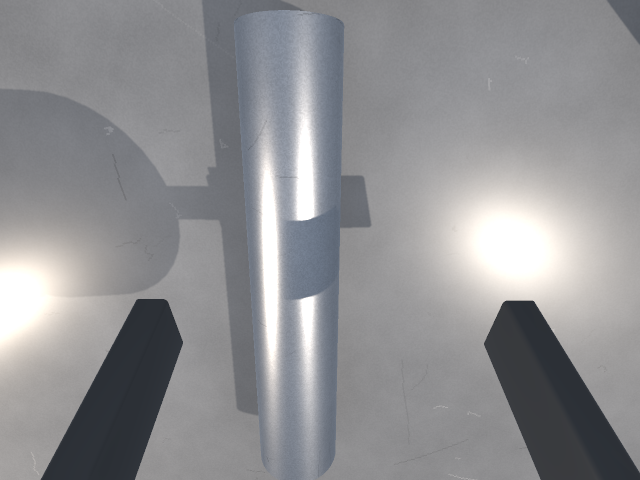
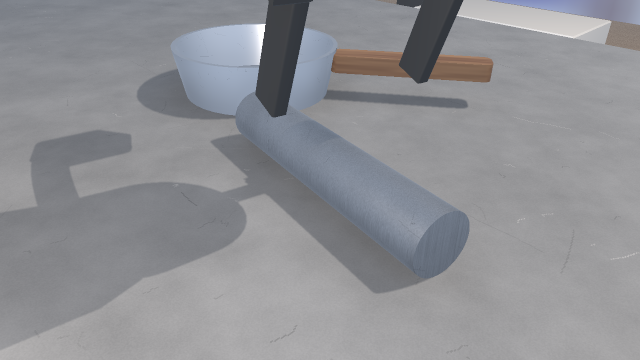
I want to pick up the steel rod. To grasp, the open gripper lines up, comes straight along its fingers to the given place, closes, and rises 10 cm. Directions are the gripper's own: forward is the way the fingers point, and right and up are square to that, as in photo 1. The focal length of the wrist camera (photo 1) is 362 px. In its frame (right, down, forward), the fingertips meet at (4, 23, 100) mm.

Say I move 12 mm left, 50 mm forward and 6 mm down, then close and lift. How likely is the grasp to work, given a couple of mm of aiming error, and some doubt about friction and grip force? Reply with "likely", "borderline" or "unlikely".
borderline

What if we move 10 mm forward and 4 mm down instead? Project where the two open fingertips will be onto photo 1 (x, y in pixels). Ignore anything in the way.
(190, 305) and (475, 306)

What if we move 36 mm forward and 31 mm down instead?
(222, 301) and (436, 302)

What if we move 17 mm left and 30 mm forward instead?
(152, 251) and (408, 252)

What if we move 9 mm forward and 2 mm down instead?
(186, 304) and (479, 305)
